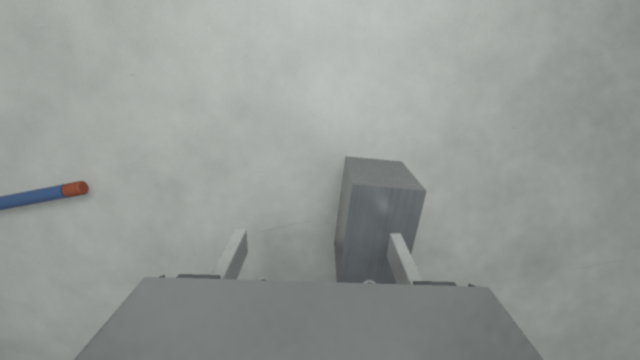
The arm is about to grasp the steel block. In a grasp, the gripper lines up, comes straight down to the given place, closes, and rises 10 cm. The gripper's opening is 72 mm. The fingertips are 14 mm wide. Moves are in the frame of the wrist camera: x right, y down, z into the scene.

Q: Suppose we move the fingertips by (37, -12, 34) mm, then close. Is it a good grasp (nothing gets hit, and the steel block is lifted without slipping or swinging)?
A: Yes

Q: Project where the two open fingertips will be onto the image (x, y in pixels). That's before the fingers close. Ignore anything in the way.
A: (319, 210) and (434, 214)

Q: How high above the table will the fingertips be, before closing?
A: 26 mm
